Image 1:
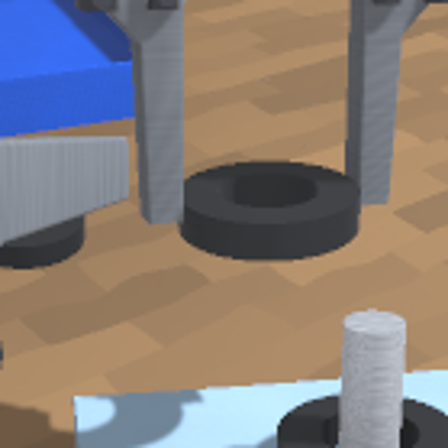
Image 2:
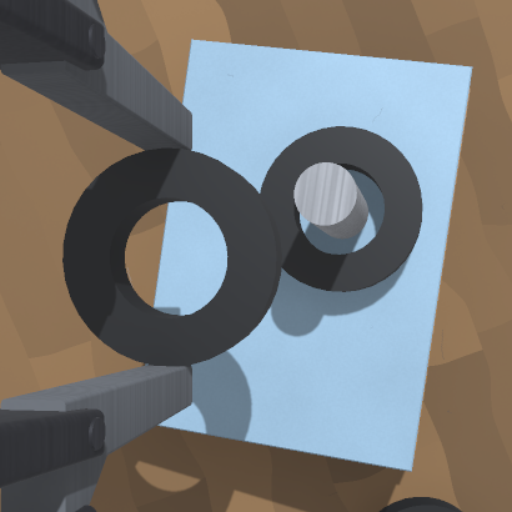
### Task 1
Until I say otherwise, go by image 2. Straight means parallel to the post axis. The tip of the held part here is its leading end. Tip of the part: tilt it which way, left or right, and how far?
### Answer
4° to the right
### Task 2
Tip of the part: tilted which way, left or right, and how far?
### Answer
4° to the left
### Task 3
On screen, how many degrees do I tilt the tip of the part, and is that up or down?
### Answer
3°, down
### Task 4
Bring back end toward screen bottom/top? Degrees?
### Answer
Toward screen top, 3°
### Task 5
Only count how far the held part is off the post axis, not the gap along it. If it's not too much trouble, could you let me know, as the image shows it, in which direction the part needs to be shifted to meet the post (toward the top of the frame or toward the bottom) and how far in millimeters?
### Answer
Toward the top of the frame, 15.7 mm
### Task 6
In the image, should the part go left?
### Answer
No
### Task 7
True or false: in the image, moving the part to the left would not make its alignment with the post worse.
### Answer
False
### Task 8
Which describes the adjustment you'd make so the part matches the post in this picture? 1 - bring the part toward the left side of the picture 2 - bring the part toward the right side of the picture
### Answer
2
